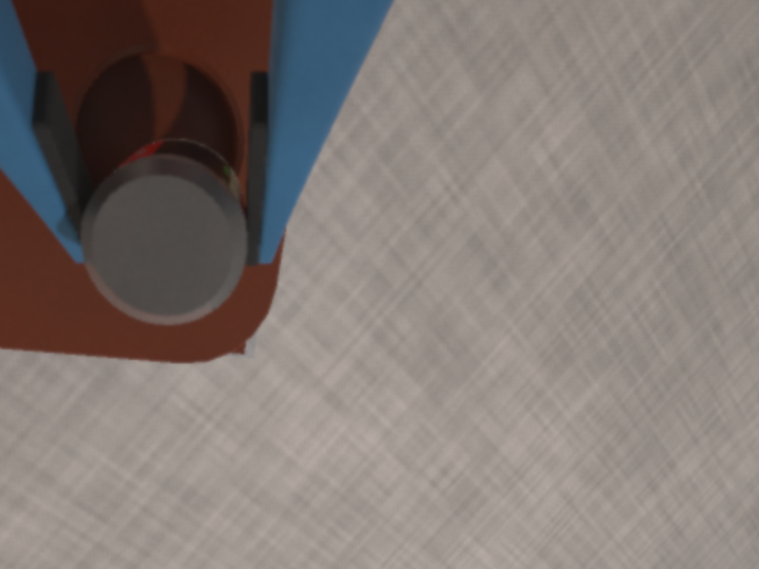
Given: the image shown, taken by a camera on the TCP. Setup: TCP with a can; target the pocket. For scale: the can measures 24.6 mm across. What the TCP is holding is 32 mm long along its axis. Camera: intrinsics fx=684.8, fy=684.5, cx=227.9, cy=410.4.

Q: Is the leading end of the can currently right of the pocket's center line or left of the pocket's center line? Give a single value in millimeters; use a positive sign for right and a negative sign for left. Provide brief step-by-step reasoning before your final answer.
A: Leading end at (178, 207), pocket at (158, 142)
Gap along the axis ≈ 2.4 mm
Pushed straight in, it lands at (177, 206)
Its miss has a component of 16.4 px right
Scale that way ≈ 5.32 px/mm
Offset = 16.4 / 5.32 = 3.1 mm
Answer: 3.1
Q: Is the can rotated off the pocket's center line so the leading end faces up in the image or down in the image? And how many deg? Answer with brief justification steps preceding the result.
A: Leading end at (178, 207)
30 mm back along its center line: (163, 245)
If it were straight, that would be at (202, 221)
The difference has a component of 23.8 px down in the image
At about 6.95 px/mm, that's 23.8 / 6.95 = 3.4 mm
Its rear end leans asin(3.4 / 30) = 7° that way, so its leading end points up in the image
Answer: Up, 7 degrees
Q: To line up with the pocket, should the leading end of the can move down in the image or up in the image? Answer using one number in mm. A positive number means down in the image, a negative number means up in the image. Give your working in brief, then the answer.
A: Leading end at (178, 207), pocket at (158, 142)
Gap along the axis ≈ 2.4 mm
Pushed straight in, it lands at (177, 206)
Its miss has a component of 64.7 px down in the image
Scale that way ≈ 5.64 px/mm
Offset = 64.7 / 5.64 = 11.5 mm
Answer: -11.5
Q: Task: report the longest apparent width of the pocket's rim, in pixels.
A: 177 px
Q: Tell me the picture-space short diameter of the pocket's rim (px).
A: 163 px
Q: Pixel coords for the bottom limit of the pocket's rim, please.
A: (161, 226)
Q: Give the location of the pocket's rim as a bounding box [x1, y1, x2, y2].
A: [75, 50, 239, 226]
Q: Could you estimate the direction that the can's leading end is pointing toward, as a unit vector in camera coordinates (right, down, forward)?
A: [0.01, -0.45, 0.89]
